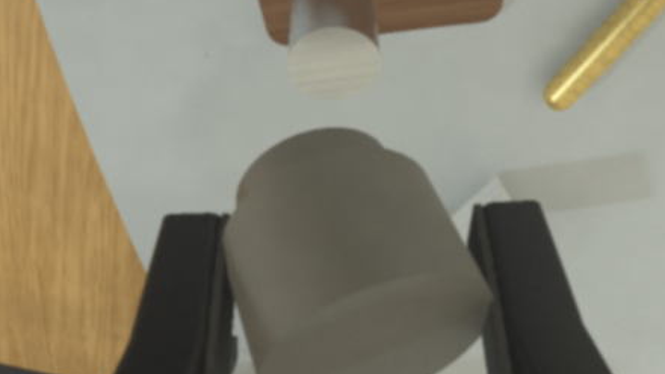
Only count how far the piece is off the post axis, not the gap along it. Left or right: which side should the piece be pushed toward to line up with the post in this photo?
right
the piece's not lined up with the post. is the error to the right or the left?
to the left
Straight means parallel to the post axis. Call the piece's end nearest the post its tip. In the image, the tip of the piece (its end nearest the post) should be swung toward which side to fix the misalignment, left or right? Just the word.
right
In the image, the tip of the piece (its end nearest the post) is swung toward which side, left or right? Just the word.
left
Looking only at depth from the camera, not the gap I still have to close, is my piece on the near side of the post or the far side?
It's on the far side.
